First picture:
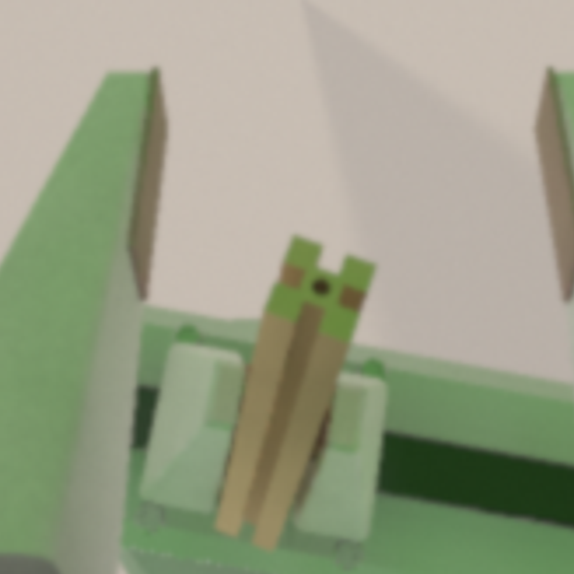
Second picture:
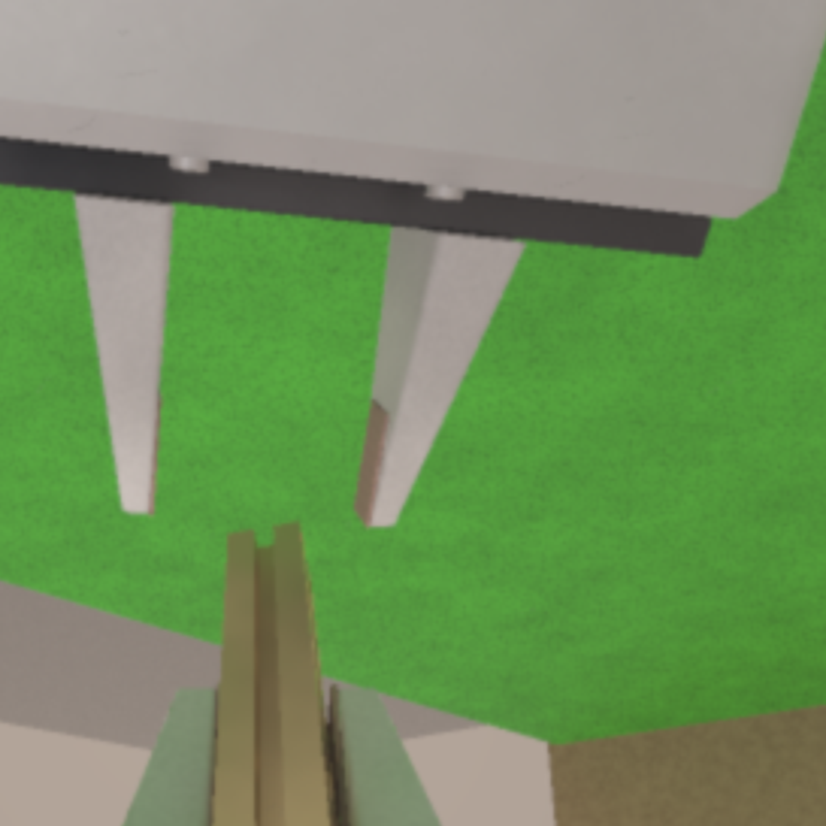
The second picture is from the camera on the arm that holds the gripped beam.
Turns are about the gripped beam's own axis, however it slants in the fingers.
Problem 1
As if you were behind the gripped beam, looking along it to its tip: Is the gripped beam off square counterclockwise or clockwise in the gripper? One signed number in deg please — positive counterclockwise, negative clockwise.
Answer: 11
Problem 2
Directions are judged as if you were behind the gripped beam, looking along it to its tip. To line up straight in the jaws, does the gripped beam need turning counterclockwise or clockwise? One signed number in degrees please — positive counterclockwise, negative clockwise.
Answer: -11
